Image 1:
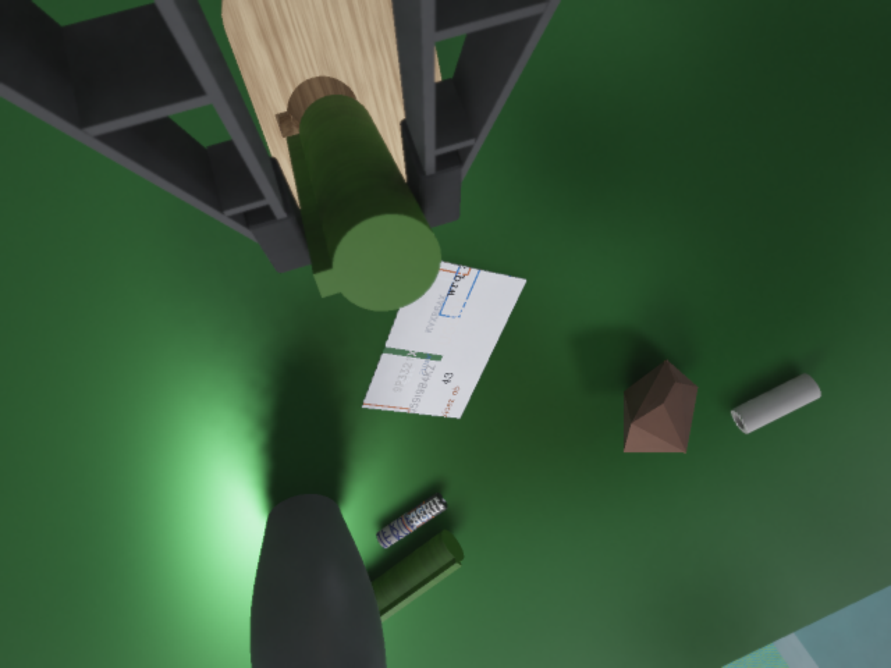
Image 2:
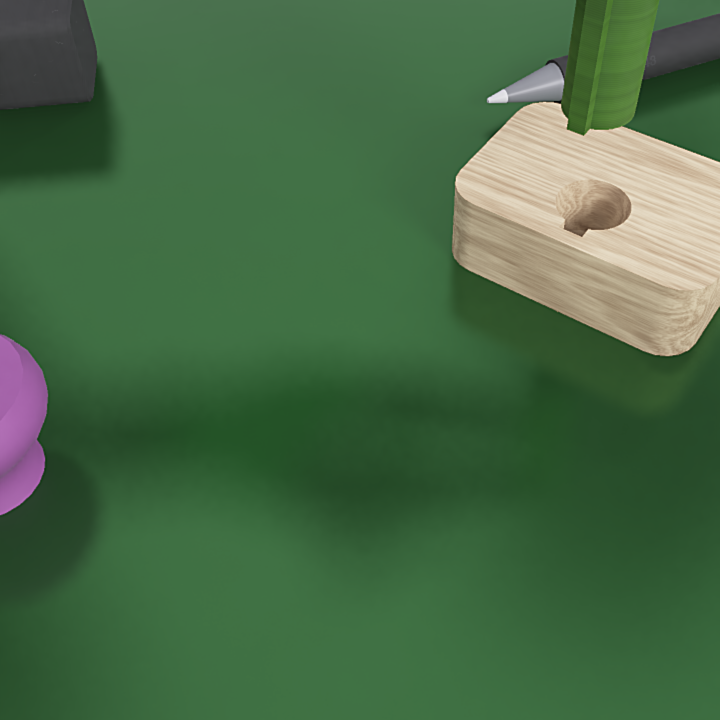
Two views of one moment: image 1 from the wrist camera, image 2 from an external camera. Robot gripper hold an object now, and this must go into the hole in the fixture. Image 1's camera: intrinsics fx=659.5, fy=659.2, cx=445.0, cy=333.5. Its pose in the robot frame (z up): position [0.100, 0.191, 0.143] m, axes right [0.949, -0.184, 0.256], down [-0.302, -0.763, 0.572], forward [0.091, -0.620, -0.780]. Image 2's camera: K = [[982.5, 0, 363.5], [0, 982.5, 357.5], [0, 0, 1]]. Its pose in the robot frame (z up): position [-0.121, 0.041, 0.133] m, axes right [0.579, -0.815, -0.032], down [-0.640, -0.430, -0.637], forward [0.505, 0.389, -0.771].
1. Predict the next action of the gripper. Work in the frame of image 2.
Shift the object 4 mm right and 3 mm closer to the camera. Then push it straight in.
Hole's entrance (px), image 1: (324, 113)
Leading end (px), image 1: (337, 132)
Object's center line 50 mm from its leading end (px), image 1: (366, 209)
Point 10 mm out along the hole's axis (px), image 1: (327, 123)
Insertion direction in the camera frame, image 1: [-0.26, -0.57, 0.78]
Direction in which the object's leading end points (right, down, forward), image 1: [-0.26, -0.57, 0.78]
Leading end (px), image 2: (597, 107)
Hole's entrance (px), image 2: (593, 204)
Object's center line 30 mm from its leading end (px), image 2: (615, 11)
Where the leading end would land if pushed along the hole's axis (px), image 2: (581, 196)
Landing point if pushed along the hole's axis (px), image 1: (323, 97)
